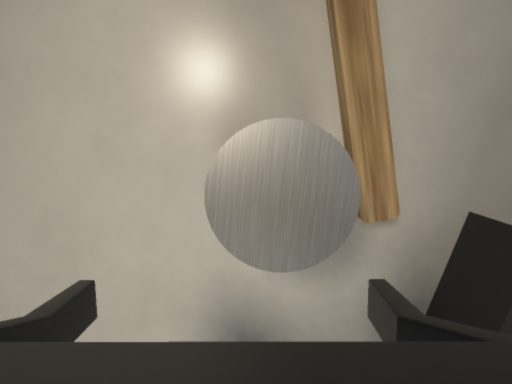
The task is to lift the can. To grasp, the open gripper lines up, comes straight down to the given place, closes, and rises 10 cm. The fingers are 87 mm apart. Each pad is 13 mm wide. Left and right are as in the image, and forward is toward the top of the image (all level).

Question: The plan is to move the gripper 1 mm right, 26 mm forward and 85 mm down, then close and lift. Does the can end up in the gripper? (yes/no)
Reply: no

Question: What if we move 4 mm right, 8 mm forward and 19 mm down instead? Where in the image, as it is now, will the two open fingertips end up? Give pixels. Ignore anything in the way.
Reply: (127, 256) and (363, 255)

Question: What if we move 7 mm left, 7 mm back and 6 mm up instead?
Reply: (68, 328) and (350, 328)
